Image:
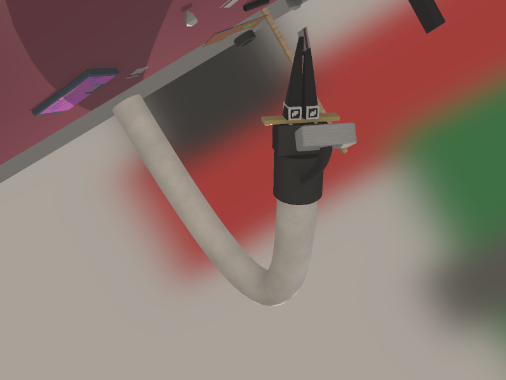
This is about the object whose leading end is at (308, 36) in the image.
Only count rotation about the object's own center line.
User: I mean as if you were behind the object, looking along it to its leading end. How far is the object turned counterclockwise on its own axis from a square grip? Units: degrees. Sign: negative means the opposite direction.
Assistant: -6
